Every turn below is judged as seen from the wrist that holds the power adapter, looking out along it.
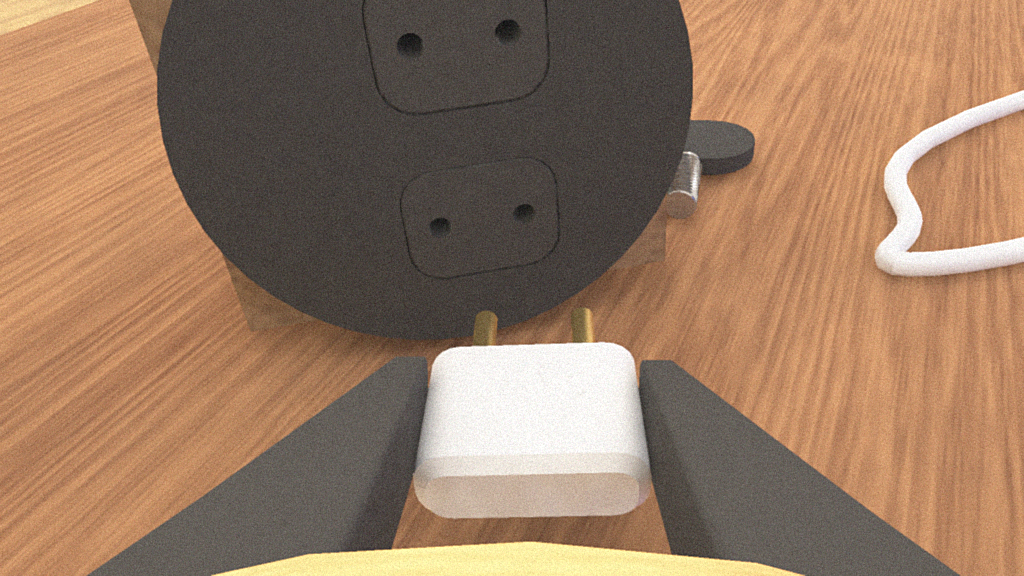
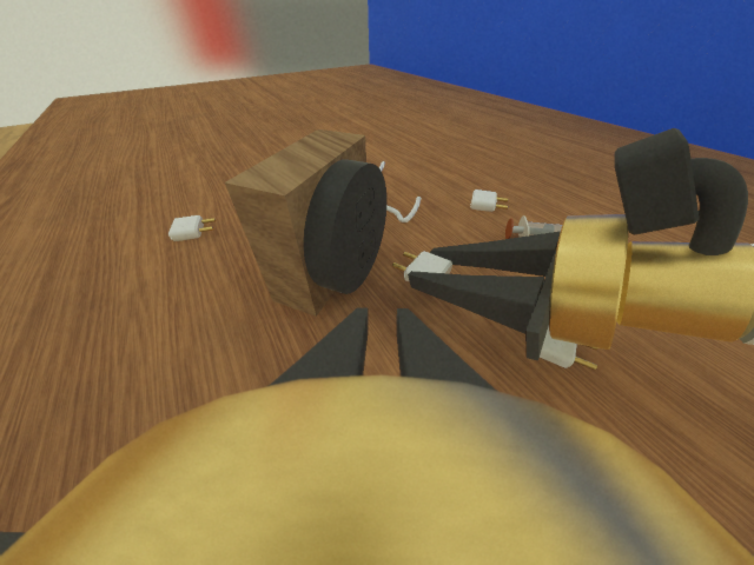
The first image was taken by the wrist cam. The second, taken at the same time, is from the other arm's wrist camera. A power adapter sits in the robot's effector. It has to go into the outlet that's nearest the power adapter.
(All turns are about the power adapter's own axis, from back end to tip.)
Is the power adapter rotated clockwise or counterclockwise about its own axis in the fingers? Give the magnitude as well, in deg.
Counterclockwise, 3.3°

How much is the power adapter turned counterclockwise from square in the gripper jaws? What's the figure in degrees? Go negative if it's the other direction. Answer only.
3.3
